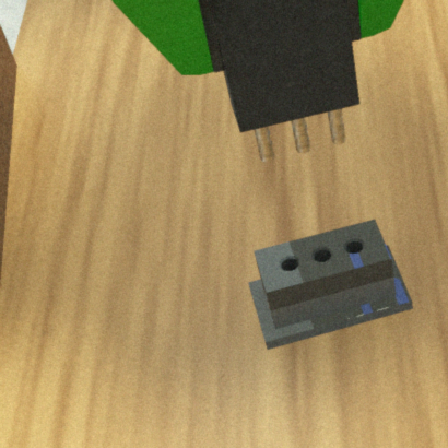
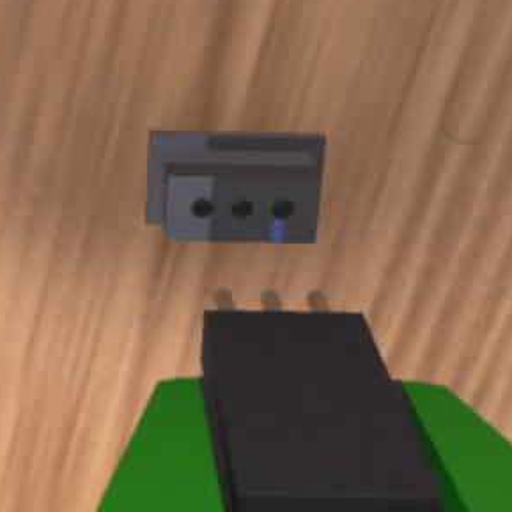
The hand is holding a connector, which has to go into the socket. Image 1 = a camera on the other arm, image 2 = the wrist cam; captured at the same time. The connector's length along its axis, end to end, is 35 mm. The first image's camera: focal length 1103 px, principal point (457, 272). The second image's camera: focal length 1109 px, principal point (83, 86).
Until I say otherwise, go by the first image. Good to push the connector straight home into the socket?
Yes. It's lined up and straight, so push it straight in.
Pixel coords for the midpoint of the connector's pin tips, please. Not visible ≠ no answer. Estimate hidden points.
(303, 148)
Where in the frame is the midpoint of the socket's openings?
(322, 254)
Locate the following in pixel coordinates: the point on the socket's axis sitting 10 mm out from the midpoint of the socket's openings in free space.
(313, 207)
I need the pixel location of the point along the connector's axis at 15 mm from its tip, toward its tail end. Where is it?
(287, 59)
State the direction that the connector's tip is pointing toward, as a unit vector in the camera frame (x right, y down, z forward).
[0.04, 0.68, 0.73]
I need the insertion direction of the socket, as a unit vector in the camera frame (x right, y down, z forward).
[0.04, 0.68, 0.73]
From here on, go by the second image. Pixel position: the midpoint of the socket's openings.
(242, 210)
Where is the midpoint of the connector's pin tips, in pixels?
(269, 297)
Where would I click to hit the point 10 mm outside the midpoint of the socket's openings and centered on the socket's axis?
(253, 248)
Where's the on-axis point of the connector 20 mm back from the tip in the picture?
(302, 410)
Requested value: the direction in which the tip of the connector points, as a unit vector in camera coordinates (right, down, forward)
[0.00, -0.35, 0.94]
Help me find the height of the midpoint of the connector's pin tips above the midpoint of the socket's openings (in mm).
21
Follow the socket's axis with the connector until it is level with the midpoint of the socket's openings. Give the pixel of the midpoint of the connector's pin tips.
(244, 210)
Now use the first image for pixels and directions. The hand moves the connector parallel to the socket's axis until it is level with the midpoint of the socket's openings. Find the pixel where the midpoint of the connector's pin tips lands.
(323, 254)
